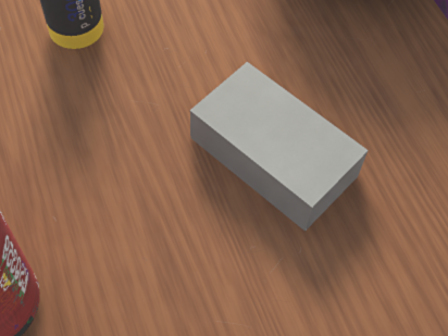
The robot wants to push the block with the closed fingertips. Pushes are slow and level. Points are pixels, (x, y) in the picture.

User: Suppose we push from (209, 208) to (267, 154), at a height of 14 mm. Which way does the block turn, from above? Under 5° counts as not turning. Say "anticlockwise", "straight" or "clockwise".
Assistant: straight
